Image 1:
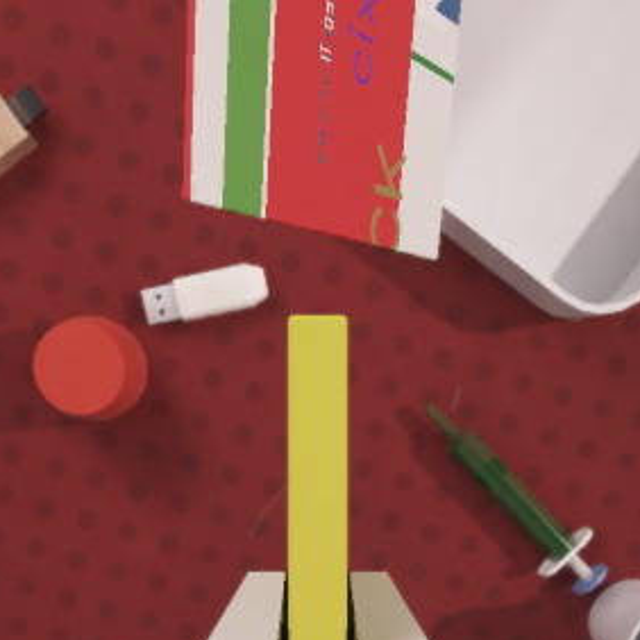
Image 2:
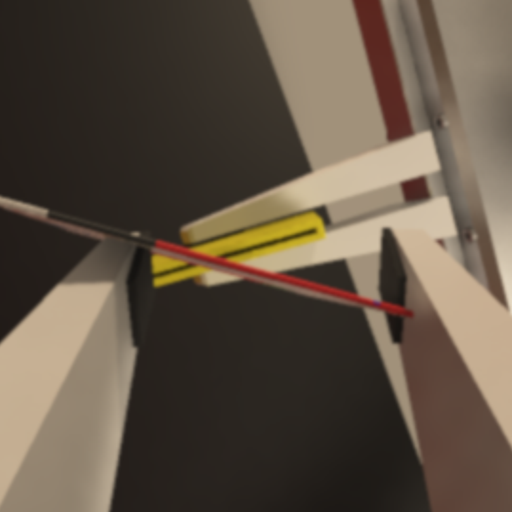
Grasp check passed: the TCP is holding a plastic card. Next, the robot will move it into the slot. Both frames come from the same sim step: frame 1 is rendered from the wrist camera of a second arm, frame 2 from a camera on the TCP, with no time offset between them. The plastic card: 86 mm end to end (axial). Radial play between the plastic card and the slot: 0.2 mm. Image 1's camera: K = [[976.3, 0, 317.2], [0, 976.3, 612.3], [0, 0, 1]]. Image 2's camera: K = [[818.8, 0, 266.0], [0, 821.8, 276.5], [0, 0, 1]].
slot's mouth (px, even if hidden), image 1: [317, 361]
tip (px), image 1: [334, 236]
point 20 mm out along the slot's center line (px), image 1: [317, 179]
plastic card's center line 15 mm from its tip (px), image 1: [344, 93]
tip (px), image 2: [190, 261]
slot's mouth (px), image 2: [208, 260]
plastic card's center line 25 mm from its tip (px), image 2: [194, 261]
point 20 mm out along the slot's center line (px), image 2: [201, 270]
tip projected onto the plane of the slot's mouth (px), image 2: [196, 255]
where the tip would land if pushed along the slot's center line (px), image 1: [334, 363]
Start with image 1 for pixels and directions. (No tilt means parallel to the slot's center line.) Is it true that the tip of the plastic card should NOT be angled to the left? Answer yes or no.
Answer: yes
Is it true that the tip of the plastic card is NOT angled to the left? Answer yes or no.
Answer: no
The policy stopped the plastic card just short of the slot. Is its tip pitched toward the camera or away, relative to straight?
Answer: Its tip is pitched away from the camera.
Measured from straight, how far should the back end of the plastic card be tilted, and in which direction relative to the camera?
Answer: 9°, away from the camera
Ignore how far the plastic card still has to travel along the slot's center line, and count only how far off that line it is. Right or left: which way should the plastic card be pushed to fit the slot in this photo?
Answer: It should be pushed to the left.
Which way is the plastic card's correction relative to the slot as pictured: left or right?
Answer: Left
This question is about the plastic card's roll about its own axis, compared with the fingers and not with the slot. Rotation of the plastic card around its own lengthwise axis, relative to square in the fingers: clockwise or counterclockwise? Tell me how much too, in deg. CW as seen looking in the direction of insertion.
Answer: 16° clockwise
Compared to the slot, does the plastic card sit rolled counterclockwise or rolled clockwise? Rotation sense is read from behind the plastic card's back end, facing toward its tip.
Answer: clockwise
